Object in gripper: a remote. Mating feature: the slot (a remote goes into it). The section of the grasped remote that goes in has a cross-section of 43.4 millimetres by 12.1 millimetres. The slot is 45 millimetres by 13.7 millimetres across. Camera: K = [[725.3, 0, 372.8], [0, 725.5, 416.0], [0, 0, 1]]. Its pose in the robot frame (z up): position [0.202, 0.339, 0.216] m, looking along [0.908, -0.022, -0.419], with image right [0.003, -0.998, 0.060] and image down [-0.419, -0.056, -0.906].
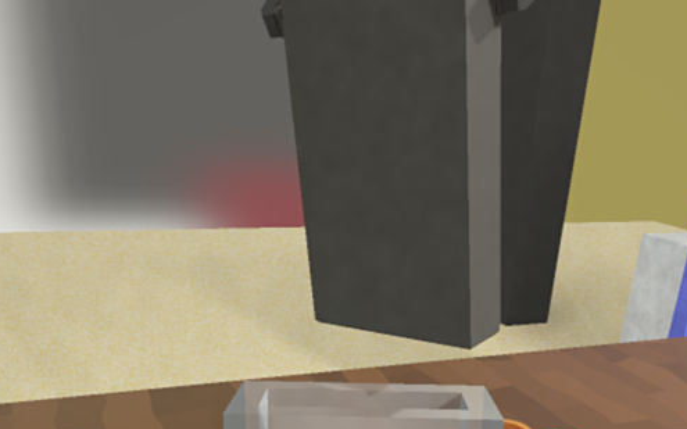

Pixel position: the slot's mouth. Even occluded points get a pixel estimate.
(364, 398)

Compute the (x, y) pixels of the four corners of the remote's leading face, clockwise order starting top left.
(319, 322), (347, 310), (495, 334), (469, 349)

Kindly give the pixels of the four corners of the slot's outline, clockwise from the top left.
(267, 388), (461, 392), (469, 410), (258, 405)

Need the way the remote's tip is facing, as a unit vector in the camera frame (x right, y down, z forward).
[0.07, 0.90, 0.42]

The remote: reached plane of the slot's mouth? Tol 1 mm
no

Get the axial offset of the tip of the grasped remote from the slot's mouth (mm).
14.3

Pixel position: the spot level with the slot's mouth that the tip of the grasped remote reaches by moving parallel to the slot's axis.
(400, 388)

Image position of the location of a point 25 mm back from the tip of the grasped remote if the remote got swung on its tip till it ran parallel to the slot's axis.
(407, 215)

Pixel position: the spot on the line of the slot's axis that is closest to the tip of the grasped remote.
(365, 335)

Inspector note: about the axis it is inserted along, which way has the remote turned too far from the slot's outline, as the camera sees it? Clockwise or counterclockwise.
clockwise

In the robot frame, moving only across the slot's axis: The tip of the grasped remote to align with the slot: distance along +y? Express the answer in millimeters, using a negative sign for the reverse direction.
8.5

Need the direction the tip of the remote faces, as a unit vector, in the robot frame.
[0.01, -0.13, -0.99]

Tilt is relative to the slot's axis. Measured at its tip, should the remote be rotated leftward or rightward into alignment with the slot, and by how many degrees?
Leftward, 5°

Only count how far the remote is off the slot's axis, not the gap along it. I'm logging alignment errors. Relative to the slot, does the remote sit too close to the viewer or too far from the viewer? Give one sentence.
It sits too far from the viewer.

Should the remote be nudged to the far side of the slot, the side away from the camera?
No

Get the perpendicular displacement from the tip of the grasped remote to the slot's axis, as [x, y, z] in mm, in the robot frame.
[-9.2, 8.5, 0.8]

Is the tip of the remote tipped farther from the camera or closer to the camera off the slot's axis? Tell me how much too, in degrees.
8° farther

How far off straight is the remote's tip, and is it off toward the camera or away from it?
8°, away from the camera

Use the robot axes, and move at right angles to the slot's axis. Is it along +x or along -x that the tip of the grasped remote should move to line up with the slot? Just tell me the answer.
-x

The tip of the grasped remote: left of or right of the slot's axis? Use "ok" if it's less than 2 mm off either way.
right

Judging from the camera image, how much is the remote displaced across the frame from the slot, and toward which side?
8.3 mm toward the right

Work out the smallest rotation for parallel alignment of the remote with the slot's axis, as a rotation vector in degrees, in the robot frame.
[5, 7, -1]
